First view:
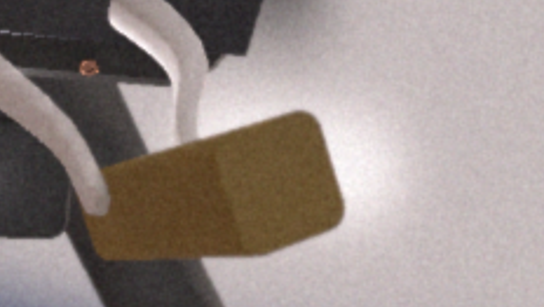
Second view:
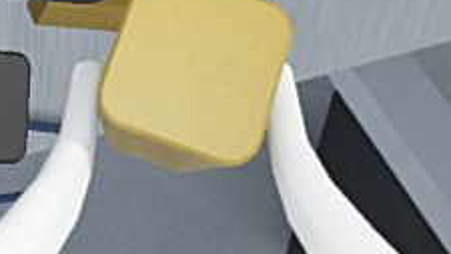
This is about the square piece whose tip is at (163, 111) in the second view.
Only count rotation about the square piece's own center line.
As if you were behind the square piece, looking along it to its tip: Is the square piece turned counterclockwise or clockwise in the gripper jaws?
clockwise

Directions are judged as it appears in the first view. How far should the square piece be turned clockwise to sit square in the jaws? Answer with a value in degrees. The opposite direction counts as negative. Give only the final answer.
19

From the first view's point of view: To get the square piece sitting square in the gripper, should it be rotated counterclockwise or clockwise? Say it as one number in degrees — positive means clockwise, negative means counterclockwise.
19

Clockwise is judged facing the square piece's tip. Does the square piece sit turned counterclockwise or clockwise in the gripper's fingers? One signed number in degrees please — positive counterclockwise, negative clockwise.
19
